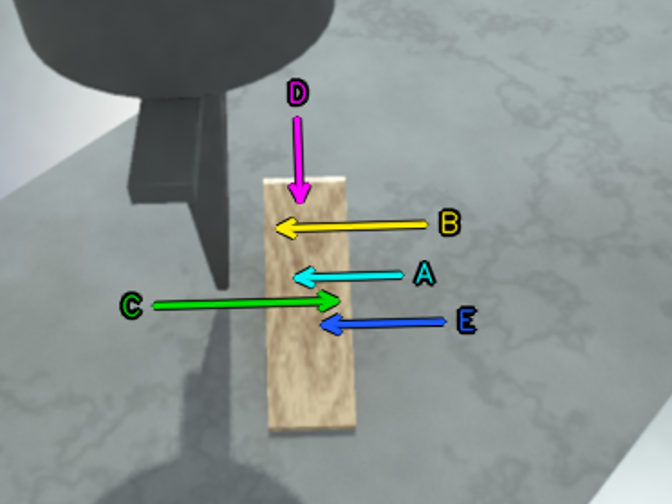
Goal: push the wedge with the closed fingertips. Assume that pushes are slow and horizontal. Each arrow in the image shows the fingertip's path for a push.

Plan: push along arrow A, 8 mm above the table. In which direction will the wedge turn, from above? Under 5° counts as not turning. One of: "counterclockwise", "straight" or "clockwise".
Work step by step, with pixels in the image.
The push goes from (400, 275) to (297, 278).
In the image, it goes mostly left.
The center of mass is at (307, 284). Projected to the push's height, it's at (307, 292).
The push's line passes above the center of mass.
Pushing left, above the center of mass, turns it counterclockwise.
Answer: counterclockwise
